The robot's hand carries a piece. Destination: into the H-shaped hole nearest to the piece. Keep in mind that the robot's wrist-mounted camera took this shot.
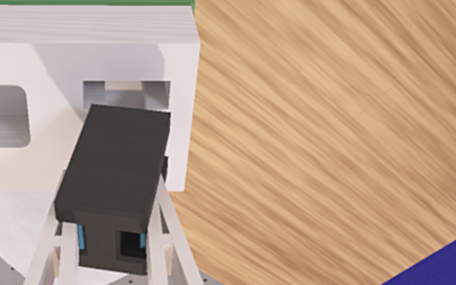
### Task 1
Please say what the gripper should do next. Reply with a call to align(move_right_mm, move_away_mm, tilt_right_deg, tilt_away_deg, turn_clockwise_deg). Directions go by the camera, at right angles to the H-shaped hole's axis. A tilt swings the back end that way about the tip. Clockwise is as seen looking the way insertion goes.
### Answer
align(-1.2, -0.2, 12, -2, 1)
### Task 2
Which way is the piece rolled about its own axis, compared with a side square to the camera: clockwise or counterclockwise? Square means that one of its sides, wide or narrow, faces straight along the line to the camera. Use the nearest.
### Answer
counterclockwise
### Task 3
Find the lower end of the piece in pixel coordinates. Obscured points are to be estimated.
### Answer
(131, 137)
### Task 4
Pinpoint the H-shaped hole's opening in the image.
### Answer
(125, 117)
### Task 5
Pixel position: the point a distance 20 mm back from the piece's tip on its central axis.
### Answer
(115, 191)
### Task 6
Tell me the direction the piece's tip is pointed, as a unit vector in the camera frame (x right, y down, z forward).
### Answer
[0.20, -0.69, 0.70]
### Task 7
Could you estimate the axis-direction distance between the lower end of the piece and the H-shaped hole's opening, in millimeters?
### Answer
9
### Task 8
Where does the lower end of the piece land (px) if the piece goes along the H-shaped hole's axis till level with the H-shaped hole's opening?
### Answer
(130, 117)
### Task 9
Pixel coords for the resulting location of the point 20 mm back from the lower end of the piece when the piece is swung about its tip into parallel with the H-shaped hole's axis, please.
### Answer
(134, 189)
